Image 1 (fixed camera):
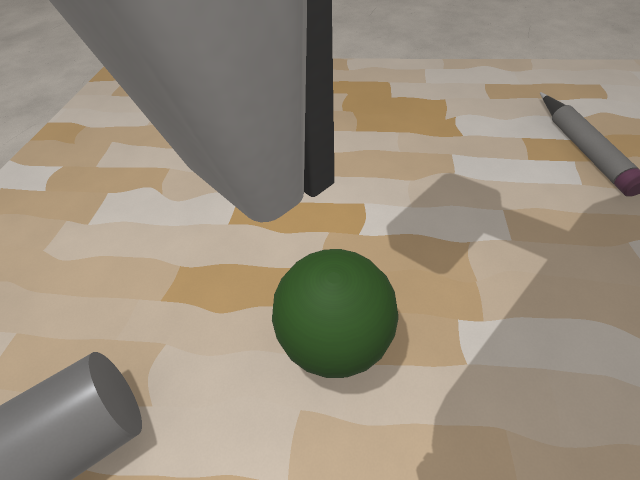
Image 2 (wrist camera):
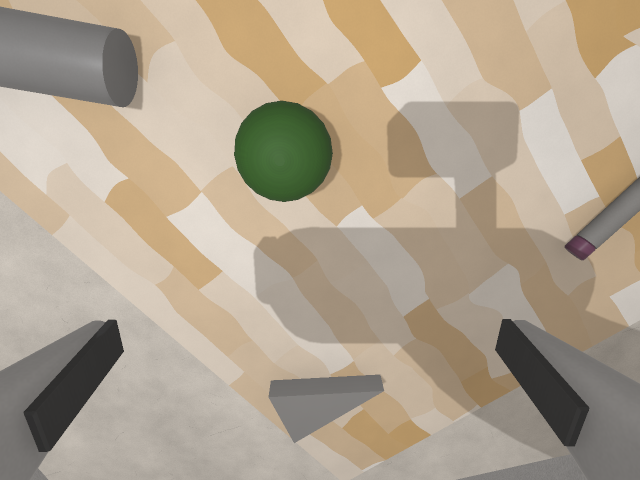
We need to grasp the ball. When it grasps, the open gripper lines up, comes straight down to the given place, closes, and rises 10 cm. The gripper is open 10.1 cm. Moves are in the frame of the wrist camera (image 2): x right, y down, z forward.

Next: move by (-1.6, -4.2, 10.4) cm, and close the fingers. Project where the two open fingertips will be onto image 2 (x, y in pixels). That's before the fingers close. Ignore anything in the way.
(197, 209) and (377, 210)

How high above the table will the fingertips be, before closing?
3.1 cm

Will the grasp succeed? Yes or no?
No

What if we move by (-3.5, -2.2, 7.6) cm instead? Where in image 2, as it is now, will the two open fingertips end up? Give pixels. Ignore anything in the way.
(136, 247) and (347, 247)

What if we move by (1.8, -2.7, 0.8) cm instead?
(198, 232) and (545, 233)

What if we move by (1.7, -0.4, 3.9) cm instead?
(225, 295) and (491, 295)

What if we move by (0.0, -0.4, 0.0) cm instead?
(121, 321) and (497, 320)

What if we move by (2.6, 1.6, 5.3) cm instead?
(256, 340) and (497, 339)

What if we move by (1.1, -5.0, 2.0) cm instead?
(190, 161) and (501, 164)

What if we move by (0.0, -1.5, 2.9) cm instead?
(168, 268) and (456, 269)

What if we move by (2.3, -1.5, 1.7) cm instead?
(224, 273) and (542, 273)
